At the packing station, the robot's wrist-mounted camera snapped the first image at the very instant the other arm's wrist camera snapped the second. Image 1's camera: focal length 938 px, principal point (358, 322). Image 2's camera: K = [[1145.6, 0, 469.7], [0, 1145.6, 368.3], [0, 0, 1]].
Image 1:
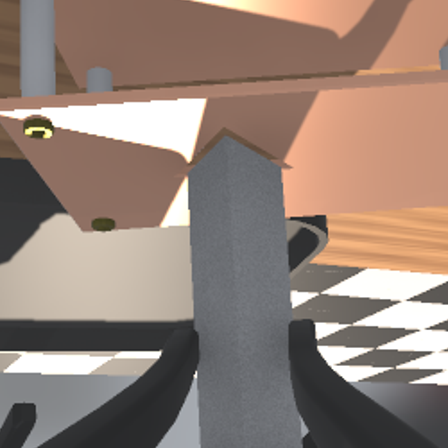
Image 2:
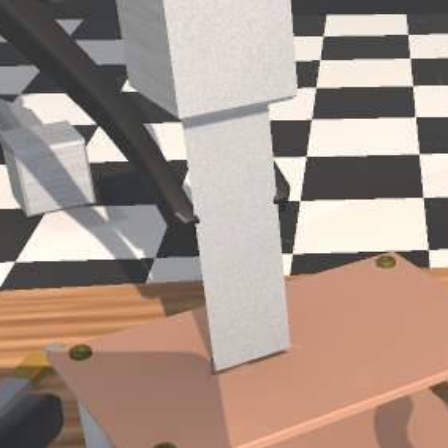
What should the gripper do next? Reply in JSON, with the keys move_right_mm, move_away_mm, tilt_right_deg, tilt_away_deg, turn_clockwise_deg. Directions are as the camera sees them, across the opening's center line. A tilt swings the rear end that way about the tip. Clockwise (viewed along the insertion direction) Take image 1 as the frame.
{"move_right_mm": 0.0, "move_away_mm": 0.0, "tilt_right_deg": 0, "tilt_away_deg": 0, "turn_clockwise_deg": 0}
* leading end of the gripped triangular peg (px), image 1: (231, 159)
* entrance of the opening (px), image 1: (231, 158)
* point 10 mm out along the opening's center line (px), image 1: (234, 213)
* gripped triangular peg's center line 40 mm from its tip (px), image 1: (245, 389)
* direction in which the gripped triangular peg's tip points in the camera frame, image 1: [-0.09, -0.97, 0.24]
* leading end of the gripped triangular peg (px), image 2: (242, 349)
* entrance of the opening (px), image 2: (243, 350)
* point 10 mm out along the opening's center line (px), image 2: (237, 306)
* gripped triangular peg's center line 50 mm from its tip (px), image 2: (215, 110)
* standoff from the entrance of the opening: 0.1 mm
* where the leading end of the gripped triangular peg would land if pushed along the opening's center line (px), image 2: (243, 350)
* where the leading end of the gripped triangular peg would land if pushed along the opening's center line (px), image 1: (231, 158)
